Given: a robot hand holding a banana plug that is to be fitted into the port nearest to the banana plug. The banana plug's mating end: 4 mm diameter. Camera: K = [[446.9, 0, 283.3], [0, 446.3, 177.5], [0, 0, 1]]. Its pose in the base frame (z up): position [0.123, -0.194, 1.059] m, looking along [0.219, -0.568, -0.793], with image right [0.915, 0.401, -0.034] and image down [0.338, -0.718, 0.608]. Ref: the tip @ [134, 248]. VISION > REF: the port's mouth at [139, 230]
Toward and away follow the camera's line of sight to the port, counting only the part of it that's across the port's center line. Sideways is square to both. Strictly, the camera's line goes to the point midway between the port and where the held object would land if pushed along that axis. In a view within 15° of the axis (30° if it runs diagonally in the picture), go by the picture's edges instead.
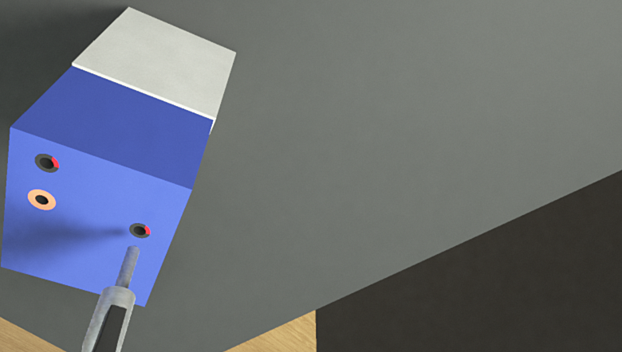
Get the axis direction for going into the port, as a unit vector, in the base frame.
[0.00, 0.00, -1.00]

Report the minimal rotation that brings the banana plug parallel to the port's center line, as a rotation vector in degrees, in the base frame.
[-2, -3, 0]

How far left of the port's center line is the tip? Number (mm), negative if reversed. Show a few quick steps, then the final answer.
Tip at [134, 248], port at [139, 230]
Gap along the axis ≈ 7.8 mm
Pushed straight in, it lands at [140, 231]
Its miss has a component of 1.4 px right
Scale that way ≈ 3.06 px/mm
Offset = 1.4 / 3.06 = 0.5 mm
Final answer: -0.5

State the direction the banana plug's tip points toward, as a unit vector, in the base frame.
[-0.06, 0.04, -1.00]

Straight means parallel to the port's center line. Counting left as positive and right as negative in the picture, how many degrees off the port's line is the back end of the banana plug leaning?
-3°

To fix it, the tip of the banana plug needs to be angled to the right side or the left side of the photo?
It needs to be angled to the right side.
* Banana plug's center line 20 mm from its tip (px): [116, 301]
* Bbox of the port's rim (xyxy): [133, 226, 146, 235]
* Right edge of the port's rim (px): [145, 232]
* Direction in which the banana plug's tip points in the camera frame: [0.00, -0.66, 0.75]
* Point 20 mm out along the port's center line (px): [120, 277]
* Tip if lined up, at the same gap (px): [132, 247]
